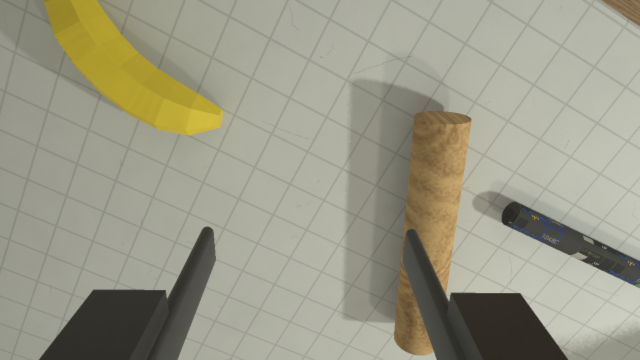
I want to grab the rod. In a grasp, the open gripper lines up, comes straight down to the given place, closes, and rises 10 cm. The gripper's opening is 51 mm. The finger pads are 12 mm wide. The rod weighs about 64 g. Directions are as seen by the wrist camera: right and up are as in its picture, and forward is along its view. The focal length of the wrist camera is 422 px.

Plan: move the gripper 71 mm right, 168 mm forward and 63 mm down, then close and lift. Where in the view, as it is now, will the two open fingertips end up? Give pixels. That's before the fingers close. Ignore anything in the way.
[384, 300] and [459, 300]

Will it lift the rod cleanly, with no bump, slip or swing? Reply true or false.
true
